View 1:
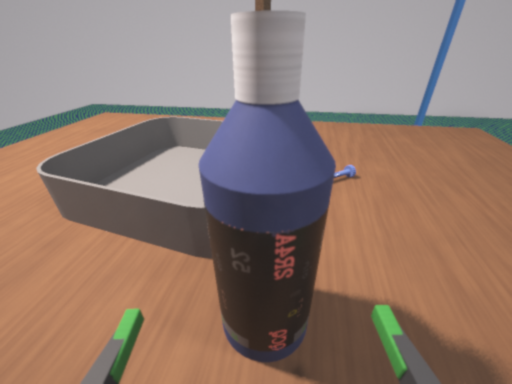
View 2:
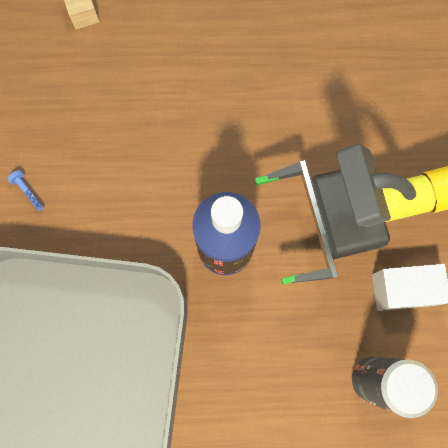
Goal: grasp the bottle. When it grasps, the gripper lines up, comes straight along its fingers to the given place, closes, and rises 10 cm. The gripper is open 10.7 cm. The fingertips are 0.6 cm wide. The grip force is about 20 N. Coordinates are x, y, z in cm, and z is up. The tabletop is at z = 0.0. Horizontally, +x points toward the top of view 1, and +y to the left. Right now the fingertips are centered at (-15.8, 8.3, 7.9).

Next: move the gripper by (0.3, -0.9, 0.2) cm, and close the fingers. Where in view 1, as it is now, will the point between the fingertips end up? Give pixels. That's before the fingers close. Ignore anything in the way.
(277, 303)

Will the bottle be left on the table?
Yes.

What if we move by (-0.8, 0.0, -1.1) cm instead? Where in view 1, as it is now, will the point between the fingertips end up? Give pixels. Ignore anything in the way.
(258, 341)

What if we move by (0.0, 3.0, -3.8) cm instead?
(204, 352)
